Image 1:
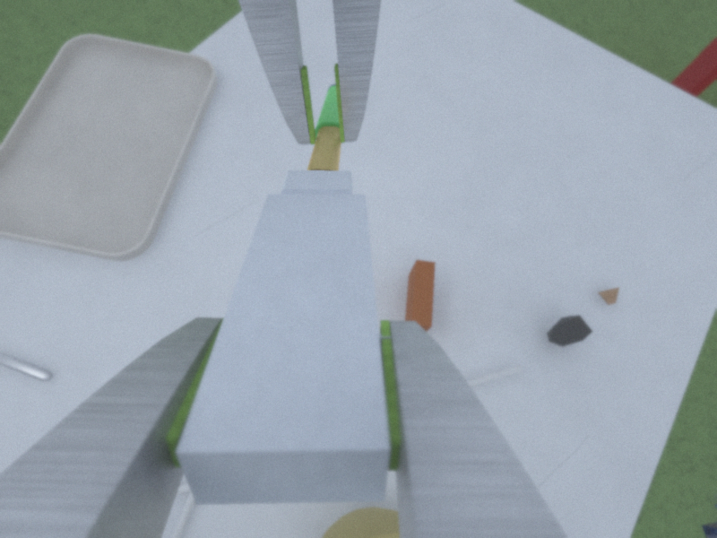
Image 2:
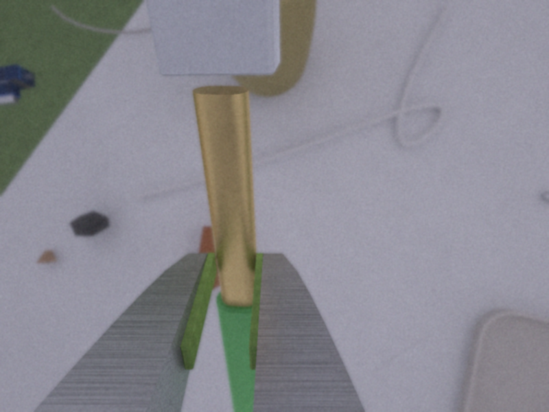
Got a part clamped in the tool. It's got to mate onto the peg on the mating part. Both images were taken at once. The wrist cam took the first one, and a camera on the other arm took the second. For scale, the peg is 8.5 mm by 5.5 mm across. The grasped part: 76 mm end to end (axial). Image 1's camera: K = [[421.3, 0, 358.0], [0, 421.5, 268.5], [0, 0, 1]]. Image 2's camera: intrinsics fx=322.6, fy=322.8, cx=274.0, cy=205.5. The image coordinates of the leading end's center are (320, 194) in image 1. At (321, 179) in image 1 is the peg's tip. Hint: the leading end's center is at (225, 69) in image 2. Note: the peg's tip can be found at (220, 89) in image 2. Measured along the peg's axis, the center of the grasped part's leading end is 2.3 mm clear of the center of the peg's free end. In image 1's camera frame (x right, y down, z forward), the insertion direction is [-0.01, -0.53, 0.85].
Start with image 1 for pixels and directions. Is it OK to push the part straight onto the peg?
No. Swing the part's rear end 3° towards the camera, pivoting on its leading end. Shift the part 0.3 cm towards the camera. Then push it straight on.
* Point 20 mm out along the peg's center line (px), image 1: (315, 210)
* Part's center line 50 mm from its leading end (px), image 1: (305, 323)
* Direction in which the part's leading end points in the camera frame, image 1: [-0.03, -0.57, 0.82]
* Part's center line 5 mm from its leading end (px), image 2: (221, 32)
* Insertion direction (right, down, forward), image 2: [0.01, 0.83, 0.55]
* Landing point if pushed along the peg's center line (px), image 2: (226, 84)
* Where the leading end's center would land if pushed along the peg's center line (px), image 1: (320, 191)
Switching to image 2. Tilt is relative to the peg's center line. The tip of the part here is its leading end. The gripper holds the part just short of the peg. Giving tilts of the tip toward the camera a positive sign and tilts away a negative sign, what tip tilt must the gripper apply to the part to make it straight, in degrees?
-3°
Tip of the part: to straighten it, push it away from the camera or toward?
Away
